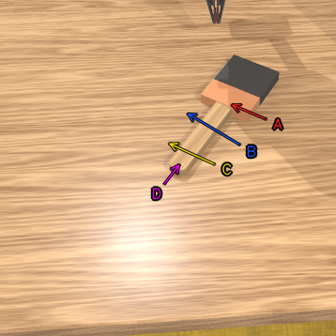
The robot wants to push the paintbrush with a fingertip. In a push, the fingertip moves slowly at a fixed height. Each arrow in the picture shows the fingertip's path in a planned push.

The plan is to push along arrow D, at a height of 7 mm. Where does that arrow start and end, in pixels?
From [164, 183] to [178, 165]

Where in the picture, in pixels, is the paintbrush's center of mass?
[227, 104]

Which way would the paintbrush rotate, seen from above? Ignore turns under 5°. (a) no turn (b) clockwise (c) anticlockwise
a
